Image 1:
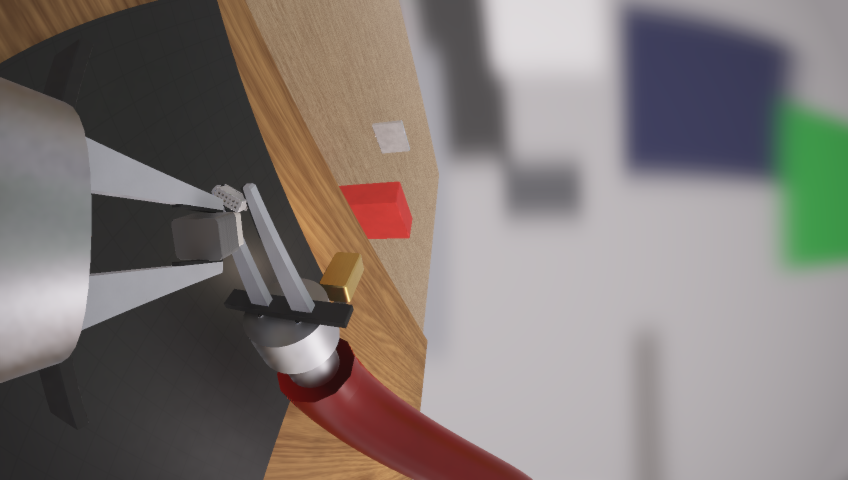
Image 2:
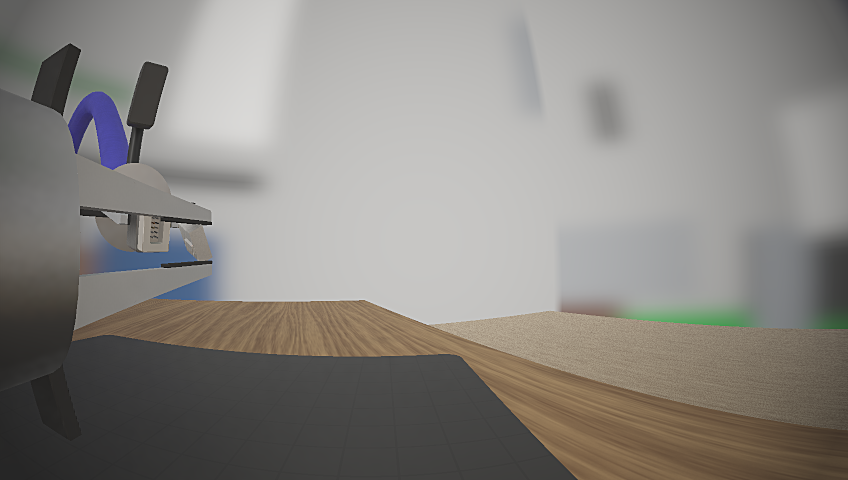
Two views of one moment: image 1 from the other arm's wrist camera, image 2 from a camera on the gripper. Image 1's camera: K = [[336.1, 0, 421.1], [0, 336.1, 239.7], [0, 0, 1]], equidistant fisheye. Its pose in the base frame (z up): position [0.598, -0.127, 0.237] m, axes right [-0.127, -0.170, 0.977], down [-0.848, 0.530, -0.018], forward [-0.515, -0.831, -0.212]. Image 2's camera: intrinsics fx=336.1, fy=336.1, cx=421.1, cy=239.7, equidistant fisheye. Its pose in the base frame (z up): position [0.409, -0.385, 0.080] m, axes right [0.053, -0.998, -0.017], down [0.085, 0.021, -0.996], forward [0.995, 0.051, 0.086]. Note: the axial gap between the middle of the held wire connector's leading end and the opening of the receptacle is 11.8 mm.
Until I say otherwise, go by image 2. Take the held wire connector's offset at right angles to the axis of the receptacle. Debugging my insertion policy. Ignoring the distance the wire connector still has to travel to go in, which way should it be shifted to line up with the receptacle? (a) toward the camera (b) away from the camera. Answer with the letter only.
a
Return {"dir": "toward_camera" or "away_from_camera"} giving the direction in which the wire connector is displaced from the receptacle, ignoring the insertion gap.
{"dir": "away_from_camera"}
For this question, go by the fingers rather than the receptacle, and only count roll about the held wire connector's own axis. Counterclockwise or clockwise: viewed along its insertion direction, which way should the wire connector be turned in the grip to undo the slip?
It should be turned clockwise in the grip.
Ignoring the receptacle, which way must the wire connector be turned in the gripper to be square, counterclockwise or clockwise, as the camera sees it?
It must be turned clockwise in the gripper.
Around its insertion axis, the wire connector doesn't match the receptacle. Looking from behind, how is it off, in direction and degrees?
Counter-clockwise by 31°
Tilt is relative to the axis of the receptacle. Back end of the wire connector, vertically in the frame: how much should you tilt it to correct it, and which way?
13°, up
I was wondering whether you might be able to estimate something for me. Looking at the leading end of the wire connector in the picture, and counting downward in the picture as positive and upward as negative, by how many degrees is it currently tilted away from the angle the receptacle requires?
-13°
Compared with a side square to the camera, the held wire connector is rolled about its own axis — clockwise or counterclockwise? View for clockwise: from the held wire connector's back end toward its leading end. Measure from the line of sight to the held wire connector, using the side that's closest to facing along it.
Clockwise
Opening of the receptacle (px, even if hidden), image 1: [221, 228]
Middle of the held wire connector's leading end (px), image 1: [227, 199]
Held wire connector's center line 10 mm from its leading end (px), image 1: [232, 198]
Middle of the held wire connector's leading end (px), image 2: [187, 233]
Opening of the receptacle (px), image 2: [157, 226]
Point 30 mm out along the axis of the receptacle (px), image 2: [181, 234]
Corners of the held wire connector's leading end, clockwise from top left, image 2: [177, 222], [189, 215], [198, 244], [187, 250]
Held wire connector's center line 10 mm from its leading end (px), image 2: [195, 240]
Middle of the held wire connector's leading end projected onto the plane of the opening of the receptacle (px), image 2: [178, 230]
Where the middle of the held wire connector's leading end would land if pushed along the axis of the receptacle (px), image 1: [215, 203]
